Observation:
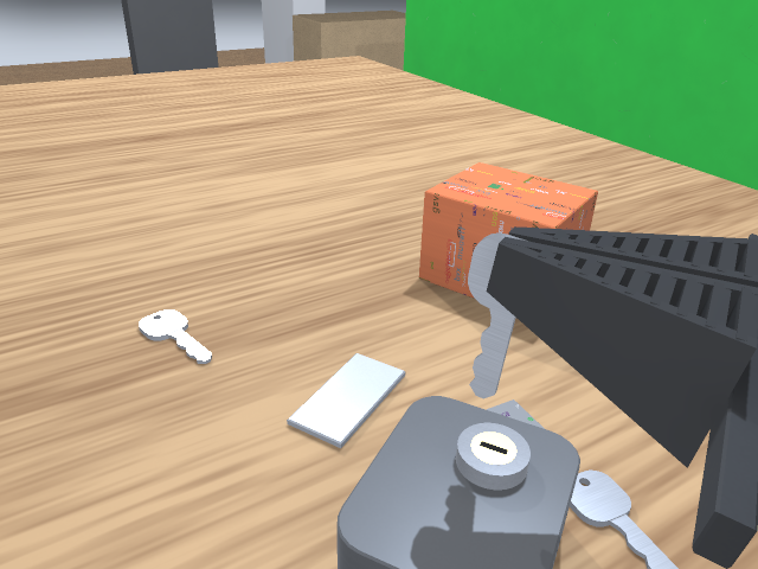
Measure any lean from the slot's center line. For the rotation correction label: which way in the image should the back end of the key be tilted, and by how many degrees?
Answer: Left, 4°

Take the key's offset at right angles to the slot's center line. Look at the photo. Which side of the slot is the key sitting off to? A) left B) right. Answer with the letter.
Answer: A

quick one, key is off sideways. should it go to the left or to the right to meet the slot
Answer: to the right

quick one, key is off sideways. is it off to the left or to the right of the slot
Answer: to the left
